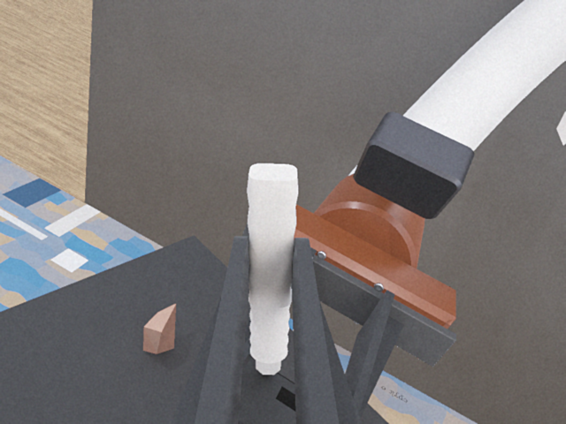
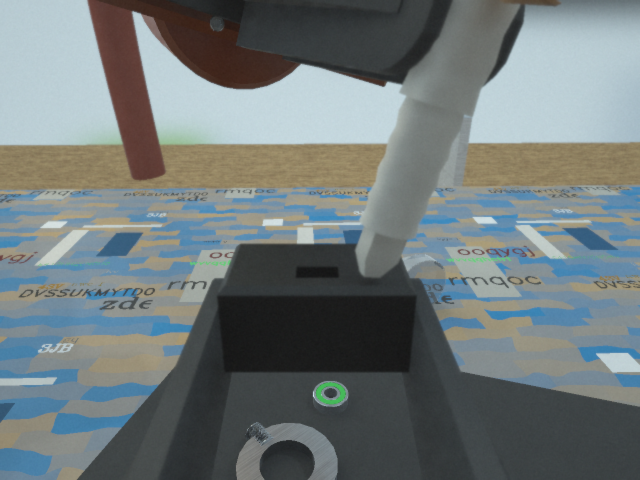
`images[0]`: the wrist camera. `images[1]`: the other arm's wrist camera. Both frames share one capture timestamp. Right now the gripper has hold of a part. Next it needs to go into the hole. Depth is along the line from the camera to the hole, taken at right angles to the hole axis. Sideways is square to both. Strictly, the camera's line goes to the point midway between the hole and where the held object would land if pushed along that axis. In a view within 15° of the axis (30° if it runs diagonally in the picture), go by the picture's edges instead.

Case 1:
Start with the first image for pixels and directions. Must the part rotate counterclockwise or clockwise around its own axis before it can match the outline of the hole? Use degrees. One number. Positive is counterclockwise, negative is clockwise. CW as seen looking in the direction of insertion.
-23

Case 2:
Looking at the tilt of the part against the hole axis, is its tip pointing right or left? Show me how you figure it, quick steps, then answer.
Tip at [268, 372]
50 mm back along its center line: [271, 256]
If it were straight, that would be at [319, 276]
The difference has a component of 51.7 px left
At about 3.61 px/mm, that's 51.7 / 3.61 = 14.3 mm
Its back end leans asin(14.3 / 50) = 17° that way, so its tip points right
Answer: right

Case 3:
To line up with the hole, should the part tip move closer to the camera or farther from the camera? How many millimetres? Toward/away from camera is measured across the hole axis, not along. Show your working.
The first image: tip at [268, 372], hole at [290, 399]
The second image: tip at [369, 274], hole at [317, 272]
Let g be the gap along the axis, d the offset away from the first image's camera, and s the offset to the right in the first image
s ≈ -11.0 mm
In the first image it looks 2.6 mm out along the axis: 0.54 g + 0.84 d + 0.06 s = 2.6
In the second image it looks -0.5 mm out along the axis: 0.89 g - 0.46 d + 0.02 s = -0.5
Solving: g = 1.3 mm, d = 3.1 mm
Answer: closer, 3.1 mm
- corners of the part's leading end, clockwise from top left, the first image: [263, 369], [274, 369], [273, 374], [262, 374]
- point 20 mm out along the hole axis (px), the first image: [310, 368]
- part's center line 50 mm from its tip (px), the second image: [469, 18]
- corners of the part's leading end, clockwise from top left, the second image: [359, 271], [375, 272], [379, 277], [364, 276]
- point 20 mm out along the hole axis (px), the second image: [317, 182]
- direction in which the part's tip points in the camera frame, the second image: [-0.29, 0.88, 0.37]
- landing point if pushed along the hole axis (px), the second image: [369, 280]
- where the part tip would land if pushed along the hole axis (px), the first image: [267, 373]

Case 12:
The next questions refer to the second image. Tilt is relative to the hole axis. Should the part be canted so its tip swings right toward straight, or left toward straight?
Right
